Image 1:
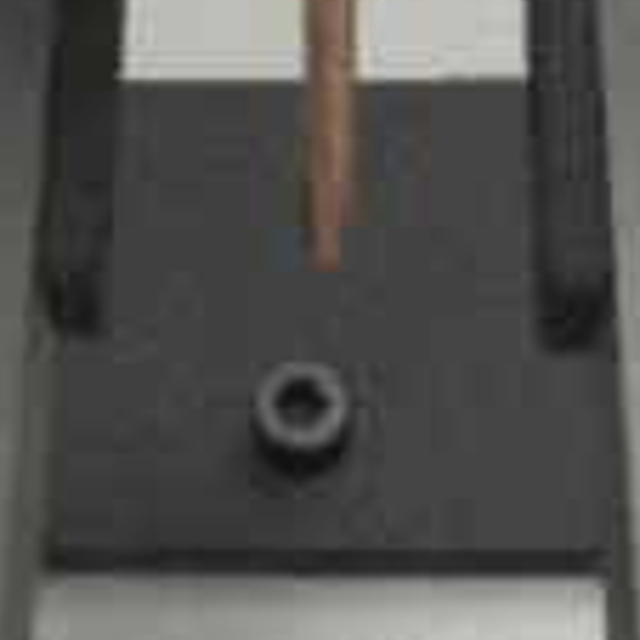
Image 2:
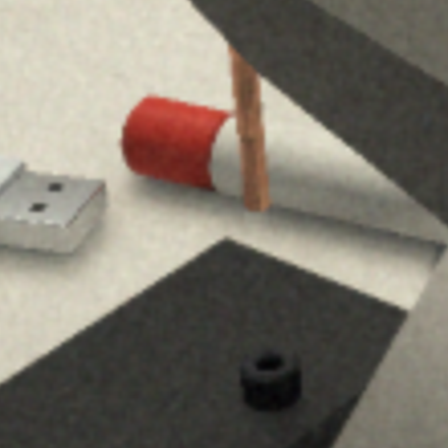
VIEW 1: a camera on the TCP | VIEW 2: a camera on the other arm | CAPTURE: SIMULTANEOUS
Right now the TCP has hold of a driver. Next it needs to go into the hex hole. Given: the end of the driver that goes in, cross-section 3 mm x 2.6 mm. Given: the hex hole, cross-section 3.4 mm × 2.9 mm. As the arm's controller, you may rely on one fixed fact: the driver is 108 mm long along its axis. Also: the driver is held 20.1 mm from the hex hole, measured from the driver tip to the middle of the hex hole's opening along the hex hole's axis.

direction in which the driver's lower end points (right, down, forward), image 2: [-0.02, 0.88, 0.48]
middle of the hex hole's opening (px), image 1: (301,402)
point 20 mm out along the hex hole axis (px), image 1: (299,264)
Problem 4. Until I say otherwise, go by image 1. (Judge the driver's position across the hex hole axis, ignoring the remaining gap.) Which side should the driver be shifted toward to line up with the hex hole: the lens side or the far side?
the lens side
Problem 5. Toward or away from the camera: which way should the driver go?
Toward the camera
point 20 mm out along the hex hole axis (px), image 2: (255,217)
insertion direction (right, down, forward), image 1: [0.06, 0.64, 0.77]
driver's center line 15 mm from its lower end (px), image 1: (328,119)
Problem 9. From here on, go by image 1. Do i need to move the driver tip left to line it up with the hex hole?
yes
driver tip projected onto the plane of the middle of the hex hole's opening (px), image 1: (326,384)
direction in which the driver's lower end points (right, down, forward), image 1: [0.06, 0.64, 0.77]
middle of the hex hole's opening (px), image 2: (269,362)
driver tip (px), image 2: (257,206)
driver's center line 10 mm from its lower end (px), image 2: (250,130)
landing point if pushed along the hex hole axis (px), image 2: (270,351)
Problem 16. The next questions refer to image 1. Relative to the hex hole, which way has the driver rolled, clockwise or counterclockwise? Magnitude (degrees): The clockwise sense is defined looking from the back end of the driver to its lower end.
Unclear from this view: probably between 12 degrees clockwise and 20 degrees counterclockwise. A closer look or another angle would help.
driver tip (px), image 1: (327,244)
